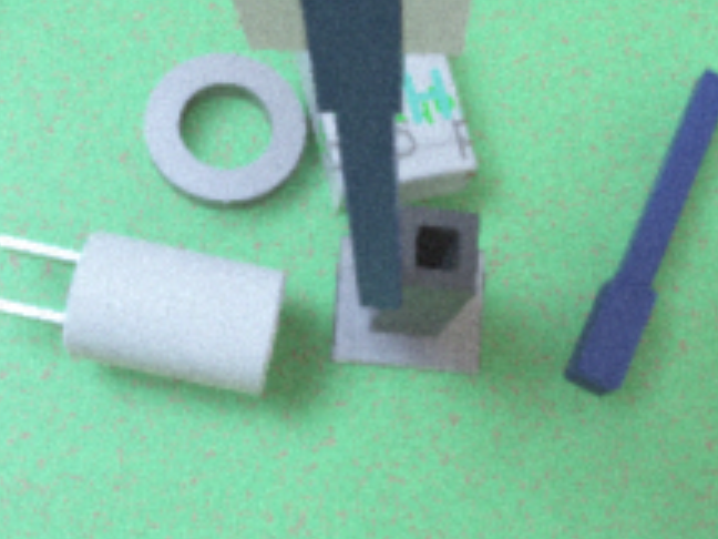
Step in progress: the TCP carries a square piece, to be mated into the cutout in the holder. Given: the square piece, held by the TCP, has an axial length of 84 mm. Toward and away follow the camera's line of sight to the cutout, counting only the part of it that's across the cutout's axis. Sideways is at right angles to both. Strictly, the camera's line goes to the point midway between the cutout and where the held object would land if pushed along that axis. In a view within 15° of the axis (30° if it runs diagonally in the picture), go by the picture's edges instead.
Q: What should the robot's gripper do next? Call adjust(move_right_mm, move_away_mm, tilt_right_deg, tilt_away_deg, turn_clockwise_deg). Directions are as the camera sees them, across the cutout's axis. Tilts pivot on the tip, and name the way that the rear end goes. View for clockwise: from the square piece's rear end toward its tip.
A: adjust(5.1, 12.9, 14, -6, 0)
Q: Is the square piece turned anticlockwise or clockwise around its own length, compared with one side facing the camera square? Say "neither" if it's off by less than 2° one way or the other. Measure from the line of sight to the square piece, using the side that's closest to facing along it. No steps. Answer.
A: Clockwise
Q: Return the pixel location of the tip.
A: [381, 289]
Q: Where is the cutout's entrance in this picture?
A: [437, 248]
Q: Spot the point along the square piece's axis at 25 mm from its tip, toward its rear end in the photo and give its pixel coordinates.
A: [374, 218]
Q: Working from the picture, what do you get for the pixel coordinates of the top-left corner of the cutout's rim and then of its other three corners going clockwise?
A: [416, 224], [460, 229], [458, 272], [414, 267]
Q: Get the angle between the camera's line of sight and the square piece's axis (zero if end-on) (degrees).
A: 27
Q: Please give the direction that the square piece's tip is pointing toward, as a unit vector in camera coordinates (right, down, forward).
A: [0.01, 0.42, 0.91]
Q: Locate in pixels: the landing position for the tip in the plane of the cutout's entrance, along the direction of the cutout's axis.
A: [379, 291]
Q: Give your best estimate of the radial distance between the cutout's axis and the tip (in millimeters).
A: 13.8
